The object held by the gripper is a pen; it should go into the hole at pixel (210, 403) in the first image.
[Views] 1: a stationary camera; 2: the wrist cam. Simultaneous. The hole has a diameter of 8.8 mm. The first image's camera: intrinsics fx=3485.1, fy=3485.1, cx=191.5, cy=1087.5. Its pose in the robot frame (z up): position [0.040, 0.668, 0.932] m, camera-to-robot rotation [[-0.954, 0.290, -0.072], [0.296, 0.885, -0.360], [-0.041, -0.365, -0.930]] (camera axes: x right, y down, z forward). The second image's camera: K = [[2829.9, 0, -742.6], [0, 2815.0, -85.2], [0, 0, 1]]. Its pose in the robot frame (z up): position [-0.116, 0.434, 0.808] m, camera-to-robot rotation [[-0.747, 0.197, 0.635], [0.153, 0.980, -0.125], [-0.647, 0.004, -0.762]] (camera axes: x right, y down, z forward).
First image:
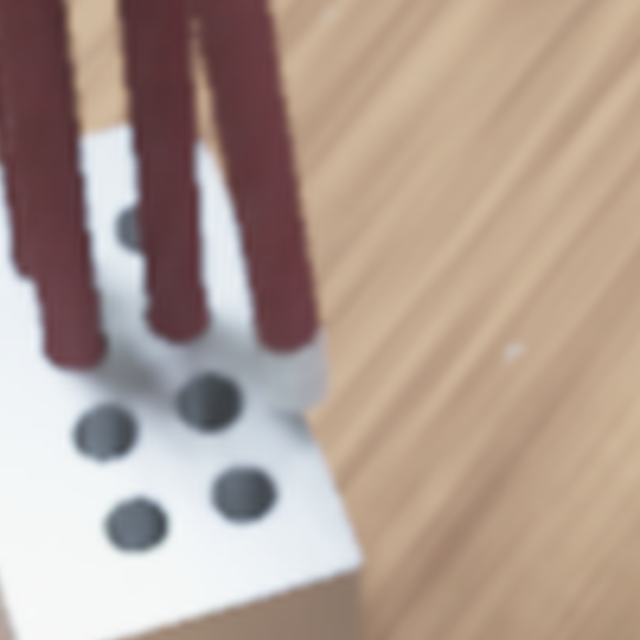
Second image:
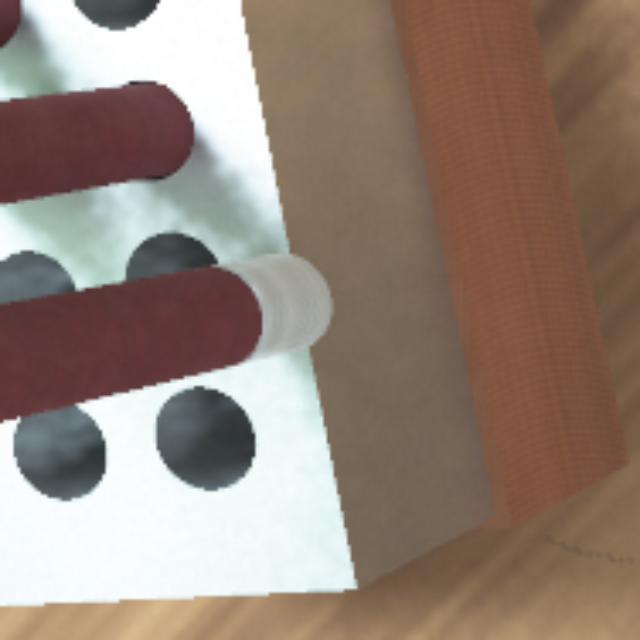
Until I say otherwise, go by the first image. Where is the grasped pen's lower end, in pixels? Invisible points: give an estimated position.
[297, 387]

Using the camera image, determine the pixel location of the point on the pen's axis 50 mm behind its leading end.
[252, 129]

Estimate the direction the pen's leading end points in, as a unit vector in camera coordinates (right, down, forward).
[0.12, 0.36, 0.93]

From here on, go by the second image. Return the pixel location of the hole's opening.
[174, 283]

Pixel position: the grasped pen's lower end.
[289, 301]

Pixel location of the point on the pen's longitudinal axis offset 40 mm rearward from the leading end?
[38, 354]

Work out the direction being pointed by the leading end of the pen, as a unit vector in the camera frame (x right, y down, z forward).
[0.71, 0.00, 0.71]

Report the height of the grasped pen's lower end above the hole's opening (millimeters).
1.9 mm

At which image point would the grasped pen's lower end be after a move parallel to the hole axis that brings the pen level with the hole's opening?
[297, 298]

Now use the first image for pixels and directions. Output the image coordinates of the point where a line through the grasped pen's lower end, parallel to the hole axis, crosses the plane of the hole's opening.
[297, 396]

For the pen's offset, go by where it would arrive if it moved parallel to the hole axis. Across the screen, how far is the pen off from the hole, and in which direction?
10.5 mm to the right

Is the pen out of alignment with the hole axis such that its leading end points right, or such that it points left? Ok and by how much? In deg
right, 5°

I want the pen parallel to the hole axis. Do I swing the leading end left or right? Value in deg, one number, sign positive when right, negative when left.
-5

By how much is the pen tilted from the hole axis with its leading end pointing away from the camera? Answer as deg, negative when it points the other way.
0

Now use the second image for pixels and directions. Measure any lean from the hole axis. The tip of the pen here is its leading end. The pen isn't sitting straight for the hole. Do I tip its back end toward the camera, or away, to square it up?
Toward

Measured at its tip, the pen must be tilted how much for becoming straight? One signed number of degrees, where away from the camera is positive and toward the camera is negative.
+4°
